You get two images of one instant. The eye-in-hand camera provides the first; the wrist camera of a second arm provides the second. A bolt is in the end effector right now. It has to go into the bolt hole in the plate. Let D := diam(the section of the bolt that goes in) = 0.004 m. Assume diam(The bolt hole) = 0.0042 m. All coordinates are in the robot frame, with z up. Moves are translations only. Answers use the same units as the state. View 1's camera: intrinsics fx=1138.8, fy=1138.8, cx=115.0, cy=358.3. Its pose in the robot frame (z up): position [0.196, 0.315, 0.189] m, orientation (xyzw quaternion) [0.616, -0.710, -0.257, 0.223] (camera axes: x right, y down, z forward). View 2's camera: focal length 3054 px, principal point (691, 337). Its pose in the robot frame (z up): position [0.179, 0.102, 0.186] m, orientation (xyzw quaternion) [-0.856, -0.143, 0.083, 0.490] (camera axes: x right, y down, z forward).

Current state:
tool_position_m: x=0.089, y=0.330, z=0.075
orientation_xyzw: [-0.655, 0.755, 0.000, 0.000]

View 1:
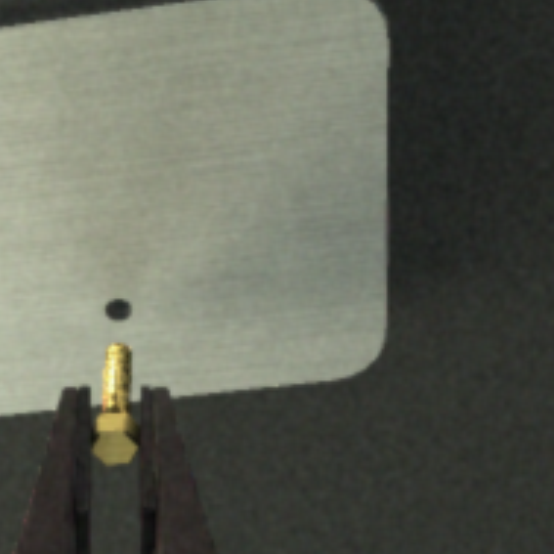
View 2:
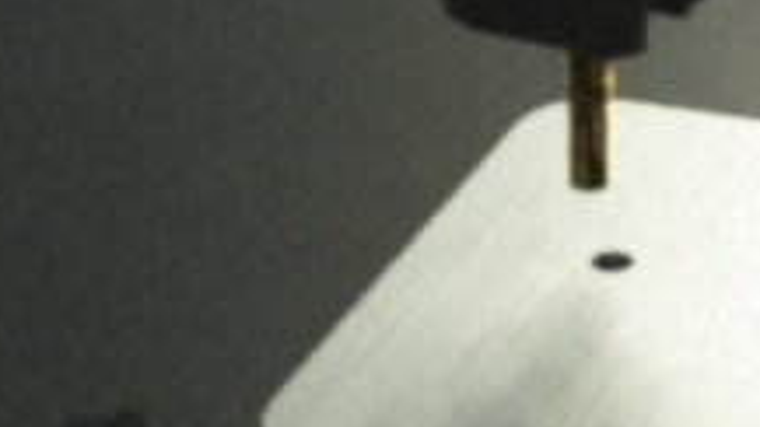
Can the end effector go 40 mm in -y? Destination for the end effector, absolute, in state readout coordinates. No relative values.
x=0.089, y=0.290, z=0.075

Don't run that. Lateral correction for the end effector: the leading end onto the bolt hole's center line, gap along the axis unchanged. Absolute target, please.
x=0.091, y=0.330, z=0.075
